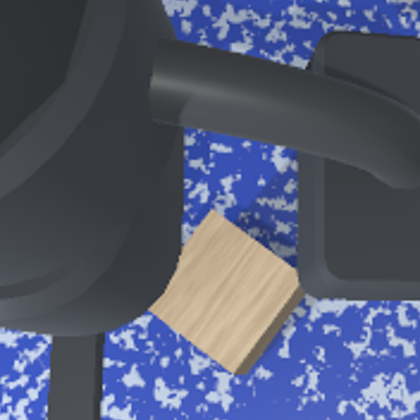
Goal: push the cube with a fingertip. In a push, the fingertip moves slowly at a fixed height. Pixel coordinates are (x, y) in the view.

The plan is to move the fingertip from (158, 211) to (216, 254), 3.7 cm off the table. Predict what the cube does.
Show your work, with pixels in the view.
In the view, it goes mostly right.
The center of mass is at (229, 295). Projected to the push's height, it's at (224, 291).
The push's line passes above the center of mass.
Pushing right, above the center of mass, turns it clockwise.
Answer: It slides, and turns clockwise by about 20° (seen from above).
